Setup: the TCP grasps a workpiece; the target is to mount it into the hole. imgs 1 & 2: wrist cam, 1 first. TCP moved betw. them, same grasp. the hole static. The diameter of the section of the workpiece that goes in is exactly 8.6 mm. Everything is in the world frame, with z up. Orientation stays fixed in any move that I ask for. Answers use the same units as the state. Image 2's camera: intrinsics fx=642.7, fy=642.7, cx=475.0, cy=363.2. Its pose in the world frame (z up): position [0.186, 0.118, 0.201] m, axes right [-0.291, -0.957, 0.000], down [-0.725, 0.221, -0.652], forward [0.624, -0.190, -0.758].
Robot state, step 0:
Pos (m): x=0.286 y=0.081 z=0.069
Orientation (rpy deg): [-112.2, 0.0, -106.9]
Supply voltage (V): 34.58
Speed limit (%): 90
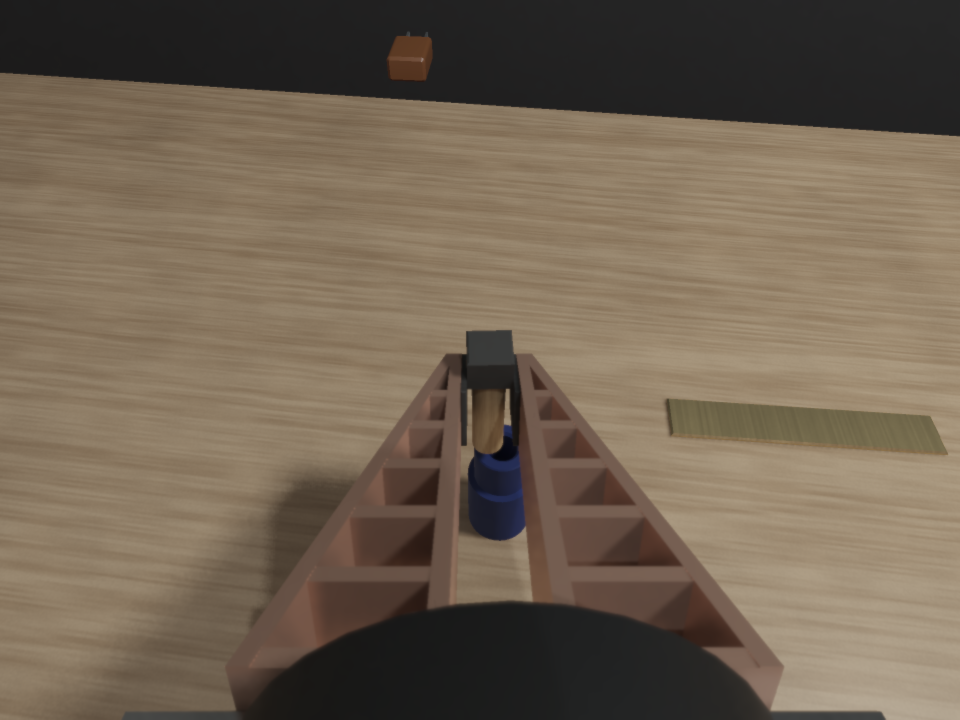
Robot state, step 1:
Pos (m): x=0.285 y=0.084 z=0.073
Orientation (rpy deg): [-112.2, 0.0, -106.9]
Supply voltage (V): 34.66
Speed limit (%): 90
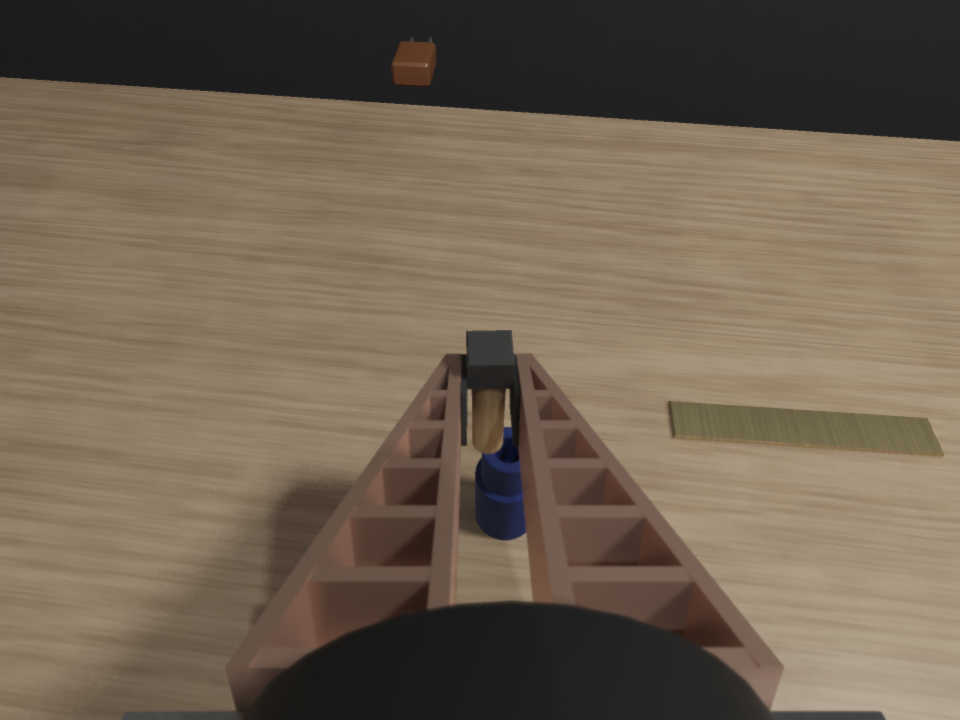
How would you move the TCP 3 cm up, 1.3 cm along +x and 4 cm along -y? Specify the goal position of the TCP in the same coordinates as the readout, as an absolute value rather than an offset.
x=0.298 y=0.044 z=0.103
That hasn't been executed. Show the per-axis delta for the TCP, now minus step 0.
x=-0.001 y=0.003 z=0.004
